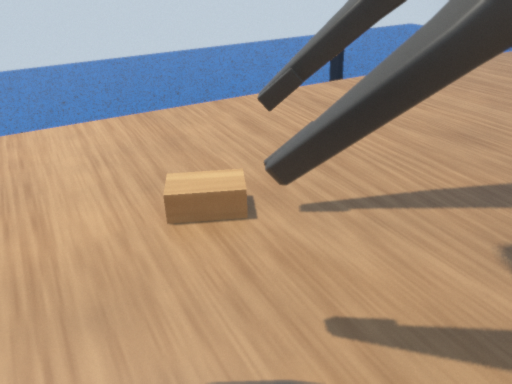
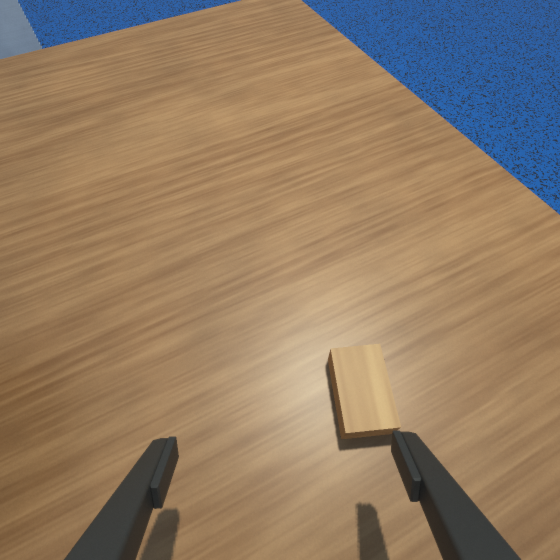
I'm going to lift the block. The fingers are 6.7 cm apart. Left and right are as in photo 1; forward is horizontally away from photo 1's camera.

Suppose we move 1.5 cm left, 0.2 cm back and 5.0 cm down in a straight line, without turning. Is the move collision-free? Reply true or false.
false
